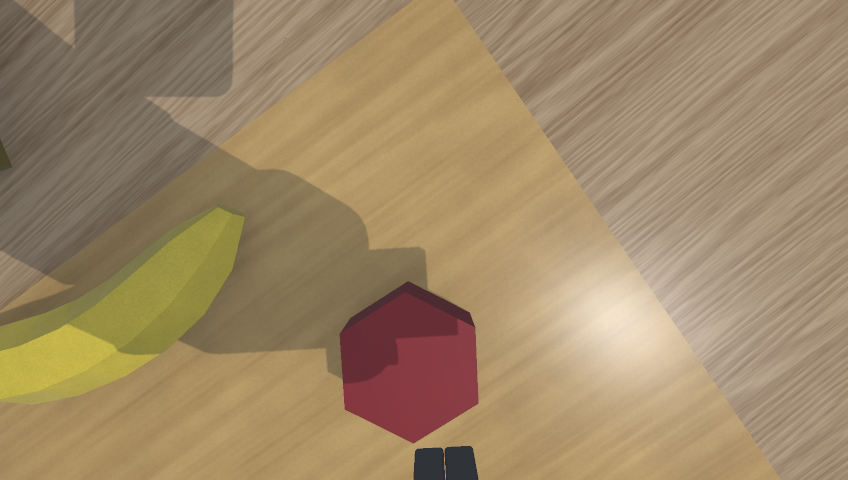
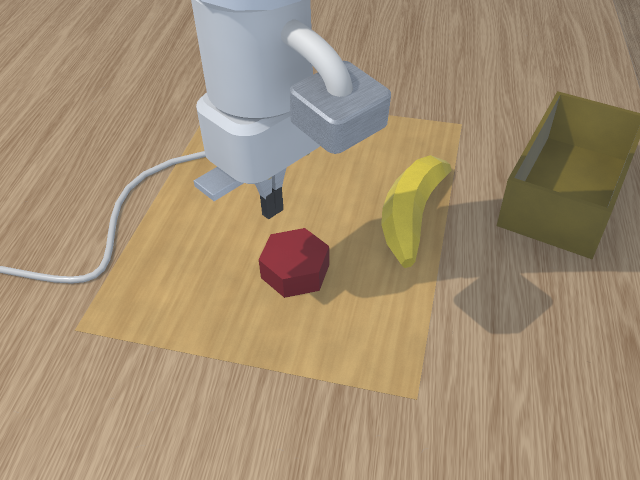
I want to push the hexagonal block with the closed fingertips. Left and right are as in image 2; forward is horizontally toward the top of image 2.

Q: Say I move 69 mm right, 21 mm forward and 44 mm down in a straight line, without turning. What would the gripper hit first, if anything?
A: Nothing
